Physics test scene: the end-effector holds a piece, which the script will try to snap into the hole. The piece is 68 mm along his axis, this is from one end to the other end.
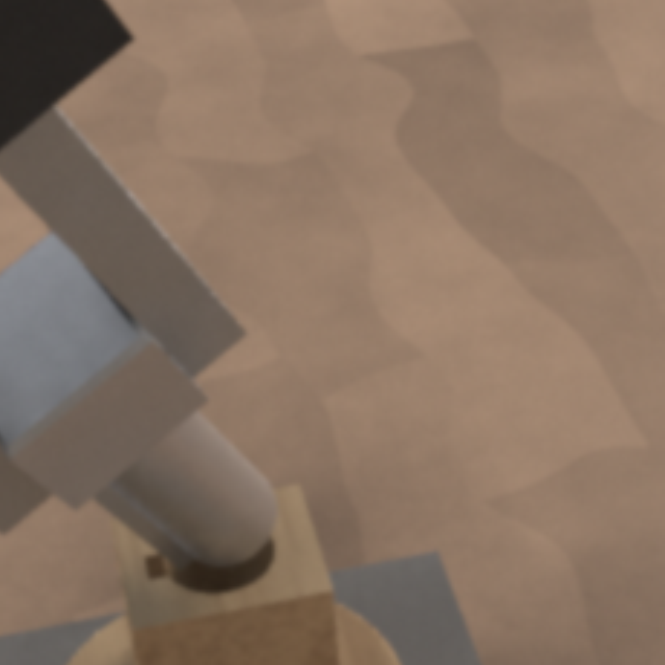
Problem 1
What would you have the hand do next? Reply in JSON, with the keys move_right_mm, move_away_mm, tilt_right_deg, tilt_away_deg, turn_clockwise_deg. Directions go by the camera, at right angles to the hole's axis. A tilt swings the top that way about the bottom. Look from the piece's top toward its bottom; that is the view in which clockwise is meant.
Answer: {"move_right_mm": -2.0, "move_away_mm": -0.2, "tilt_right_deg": 18, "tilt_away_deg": 26, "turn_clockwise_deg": 18}
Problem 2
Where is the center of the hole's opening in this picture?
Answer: (218, 554)
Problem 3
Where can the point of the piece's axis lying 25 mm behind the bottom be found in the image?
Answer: (165, 458)
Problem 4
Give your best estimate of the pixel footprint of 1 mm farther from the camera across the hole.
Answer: 4.3
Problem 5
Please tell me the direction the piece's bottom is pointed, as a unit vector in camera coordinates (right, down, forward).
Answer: [0.29, 0.37, 0.88]
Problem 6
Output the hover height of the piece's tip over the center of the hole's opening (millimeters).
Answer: 7.4
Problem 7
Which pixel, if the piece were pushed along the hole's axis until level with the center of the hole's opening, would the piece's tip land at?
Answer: (231, 551)
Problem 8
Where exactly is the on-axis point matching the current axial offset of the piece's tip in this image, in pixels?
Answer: (214, 518)
